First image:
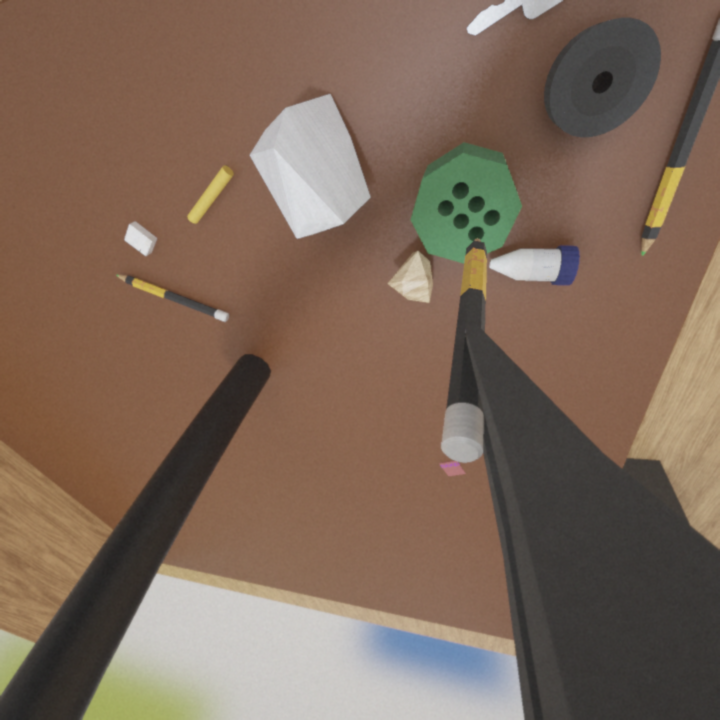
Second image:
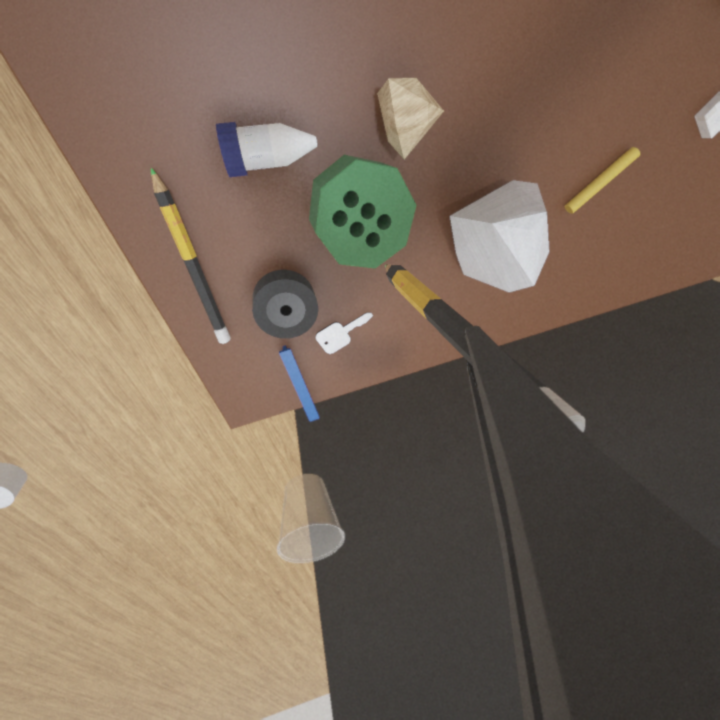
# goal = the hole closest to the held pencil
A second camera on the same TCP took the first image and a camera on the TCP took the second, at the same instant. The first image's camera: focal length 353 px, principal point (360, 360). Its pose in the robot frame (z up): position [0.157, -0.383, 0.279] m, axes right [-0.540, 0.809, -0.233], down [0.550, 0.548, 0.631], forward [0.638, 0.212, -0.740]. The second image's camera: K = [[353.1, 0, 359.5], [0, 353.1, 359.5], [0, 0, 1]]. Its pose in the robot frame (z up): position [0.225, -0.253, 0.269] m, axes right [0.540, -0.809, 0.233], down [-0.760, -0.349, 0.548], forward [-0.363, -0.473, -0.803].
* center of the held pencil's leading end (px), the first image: (477, 238)
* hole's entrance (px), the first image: (476, 204)
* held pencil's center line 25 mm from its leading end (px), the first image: (475, 261)
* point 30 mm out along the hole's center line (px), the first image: (476, 220)
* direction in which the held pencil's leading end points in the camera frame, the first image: [0.27, -0.65, 0.71]
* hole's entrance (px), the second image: (356, 229)
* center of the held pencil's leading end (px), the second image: (386, 265)
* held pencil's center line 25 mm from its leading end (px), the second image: (404, 282)
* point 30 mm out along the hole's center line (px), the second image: (368, 242)
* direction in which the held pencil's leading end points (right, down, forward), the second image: [-0.27, -0.52, 0.81]
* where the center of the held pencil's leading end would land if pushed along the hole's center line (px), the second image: (358, 233)
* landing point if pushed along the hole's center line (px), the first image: (475, 200)
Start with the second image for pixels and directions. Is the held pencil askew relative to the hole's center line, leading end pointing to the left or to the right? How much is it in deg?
2° left
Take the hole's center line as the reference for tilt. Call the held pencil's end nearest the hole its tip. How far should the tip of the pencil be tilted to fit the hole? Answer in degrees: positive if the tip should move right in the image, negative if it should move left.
+2°
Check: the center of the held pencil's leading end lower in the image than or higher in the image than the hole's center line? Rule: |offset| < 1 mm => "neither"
lower
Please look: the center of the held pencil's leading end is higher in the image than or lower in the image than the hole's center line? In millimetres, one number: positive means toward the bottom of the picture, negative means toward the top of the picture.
2.4
